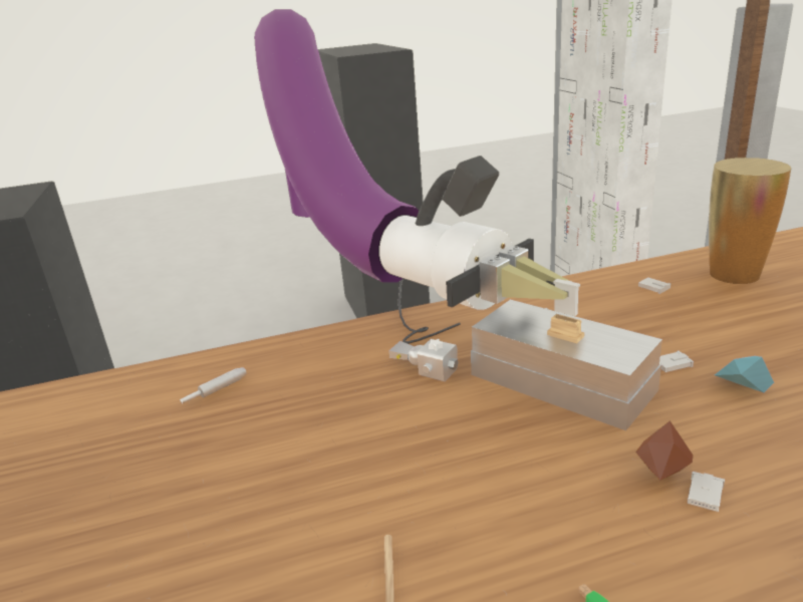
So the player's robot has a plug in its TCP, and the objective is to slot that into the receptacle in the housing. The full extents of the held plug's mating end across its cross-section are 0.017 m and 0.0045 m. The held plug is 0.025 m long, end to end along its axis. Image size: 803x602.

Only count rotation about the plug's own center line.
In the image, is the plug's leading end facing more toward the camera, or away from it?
away
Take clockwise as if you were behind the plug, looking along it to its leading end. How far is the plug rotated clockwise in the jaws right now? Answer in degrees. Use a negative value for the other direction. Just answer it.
-4
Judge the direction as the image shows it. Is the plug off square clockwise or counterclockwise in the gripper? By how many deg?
counterclockwise, 4 degrees
